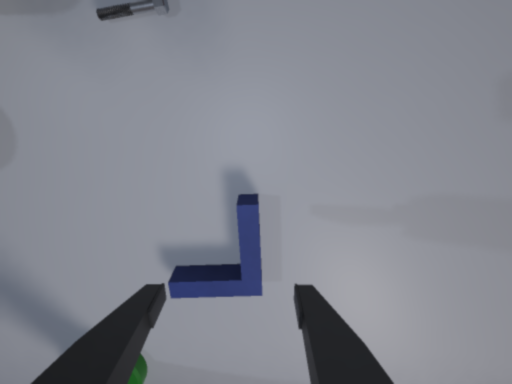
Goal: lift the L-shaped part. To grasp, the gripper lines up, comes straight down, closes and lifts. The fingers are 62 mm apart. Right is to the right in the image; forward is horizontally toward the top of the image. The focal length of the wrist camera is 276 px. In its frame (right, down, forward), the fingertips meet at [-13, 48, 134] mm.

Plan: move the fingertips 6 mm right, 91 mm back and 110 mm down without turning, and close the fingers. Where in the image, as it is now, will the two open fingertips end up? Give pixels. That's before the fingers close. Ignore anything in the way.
[217, 290] and [281, 290]

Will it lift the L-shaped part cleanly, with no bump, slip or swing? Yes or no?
No
